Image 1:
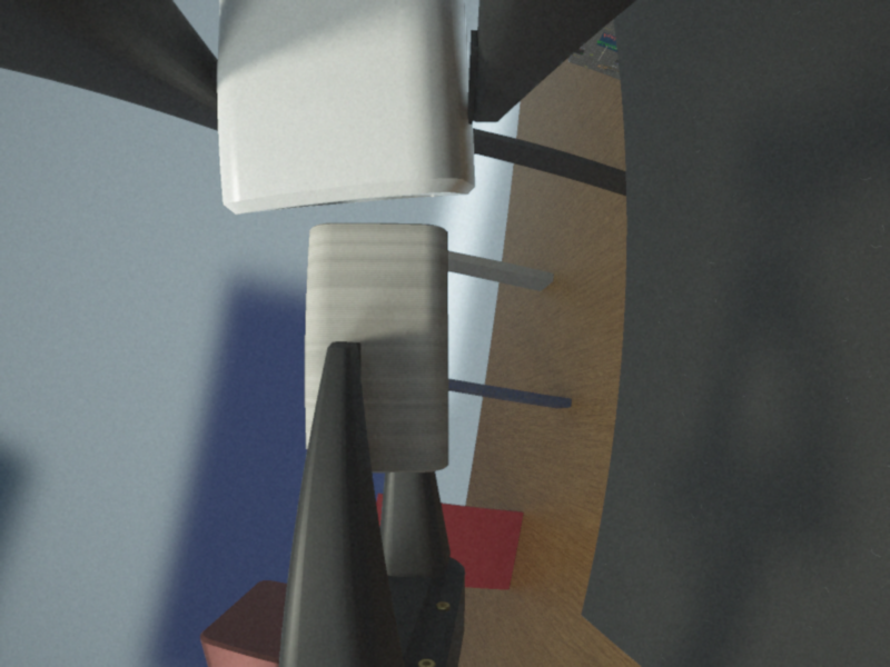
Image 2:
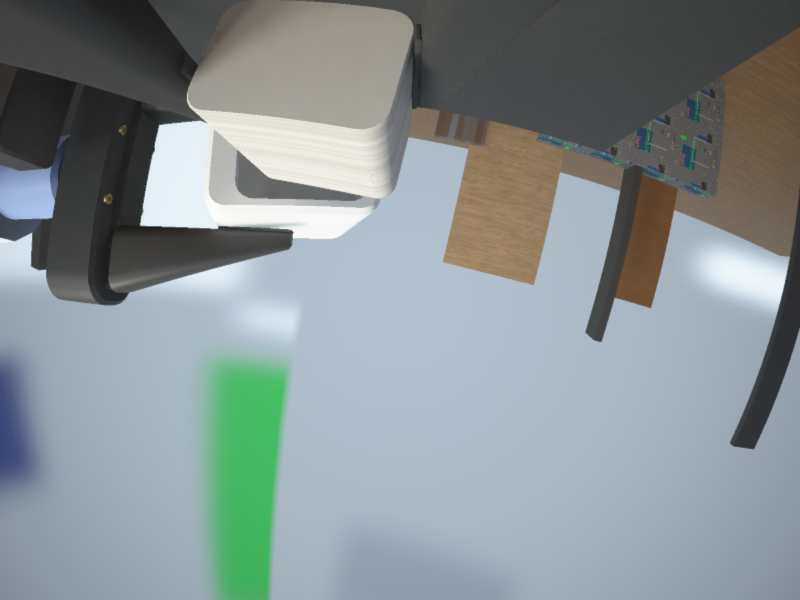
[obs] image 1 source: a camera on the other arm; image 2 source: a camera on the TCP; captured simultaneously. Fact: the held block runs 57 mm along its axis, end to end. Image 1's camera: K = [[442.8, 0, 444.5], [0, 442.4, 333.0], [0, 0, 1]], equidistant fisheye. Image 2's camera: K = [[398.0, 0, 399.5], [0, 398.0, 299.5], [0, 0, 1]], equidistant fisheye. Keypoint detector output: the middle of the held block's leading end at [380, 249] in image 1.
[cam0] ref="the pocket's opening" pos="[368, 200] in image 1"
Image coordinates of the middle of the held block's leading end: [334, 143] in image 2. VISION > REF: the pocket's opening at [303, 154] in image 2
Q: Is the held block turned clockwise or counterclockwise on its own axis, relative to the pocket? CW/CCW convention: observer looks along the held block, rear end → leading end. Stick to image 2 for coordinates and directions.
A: Clockwise
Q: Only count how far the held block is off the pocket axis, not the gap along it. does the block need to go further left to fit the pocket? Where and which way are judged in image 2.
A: yes
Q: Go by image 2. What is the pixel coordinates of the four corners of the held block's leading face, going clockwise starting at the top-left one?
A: [285, 95], [412, 115], [391, 200], [259, 175]
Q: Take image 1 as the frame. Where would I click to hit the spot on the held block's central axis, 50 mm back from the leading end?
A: [379, 426]
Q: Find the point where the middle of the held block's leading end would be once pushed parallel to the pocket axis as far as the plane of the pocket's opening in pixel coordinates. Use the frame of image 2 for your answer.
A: [327, 156]
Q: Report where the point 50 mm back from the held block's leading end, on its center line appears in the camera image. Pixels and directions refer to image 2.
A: [302, 70]
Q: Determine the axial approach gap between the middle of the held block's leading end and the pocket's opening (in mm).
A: 14.1 mm
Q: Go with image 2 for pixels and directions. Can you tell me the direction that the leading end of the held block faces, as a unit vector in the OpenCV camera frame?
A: [0.00, -0.01, 1.00]
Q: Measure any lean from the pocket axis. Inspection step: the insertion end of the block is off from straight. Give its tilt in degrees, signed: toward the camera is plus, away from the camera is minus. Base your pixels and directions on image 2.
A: -8°
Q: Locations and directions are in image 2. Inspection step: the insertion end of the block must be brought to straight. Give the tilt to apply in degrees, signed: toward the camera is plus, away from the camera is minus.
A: 8°
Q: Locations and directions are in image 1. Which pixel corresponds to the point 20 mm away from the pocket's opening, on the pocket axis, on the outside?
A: [374, 274]
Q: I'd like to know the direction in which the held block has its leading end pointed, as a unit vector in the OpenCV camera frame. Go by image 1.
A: [0.00, -1.00, 0.06]
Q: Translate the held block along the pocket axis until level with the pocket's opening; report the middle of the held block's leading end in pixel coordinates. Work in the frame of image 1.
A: [376, 199]
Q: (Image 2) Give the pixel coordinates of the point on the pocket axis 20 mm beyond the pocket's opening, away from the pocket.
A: [311, 134]
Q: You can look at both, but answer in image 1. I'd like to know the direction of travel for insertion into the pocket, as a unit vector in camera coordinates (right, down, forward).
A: [-0.05, -0.95, -0.30]
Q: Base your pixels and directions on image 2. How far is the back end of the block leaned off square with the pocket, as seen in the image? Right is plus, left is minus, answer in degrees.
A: -19°
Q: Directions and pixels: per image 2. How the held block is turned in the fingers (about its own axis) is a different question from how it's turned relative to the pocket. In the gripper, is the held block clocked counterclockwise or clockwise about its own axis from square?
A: Clockwise
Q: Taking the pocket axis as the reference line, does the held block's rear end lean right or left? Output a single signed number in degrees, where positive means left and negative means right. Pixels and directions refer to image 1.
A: 6
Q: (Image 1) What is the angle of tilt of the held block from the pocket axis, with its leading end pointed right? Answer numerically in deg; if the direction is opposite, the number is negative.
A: 6
